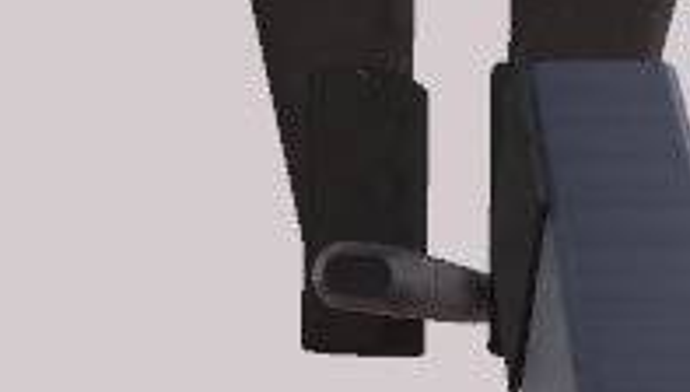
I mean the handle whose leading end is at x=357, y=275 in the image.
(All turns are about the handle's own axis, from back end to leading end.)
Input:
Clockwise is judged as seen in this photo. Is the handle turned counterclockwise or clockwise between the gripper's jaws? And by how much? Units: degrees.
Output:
Clockwise, 4°
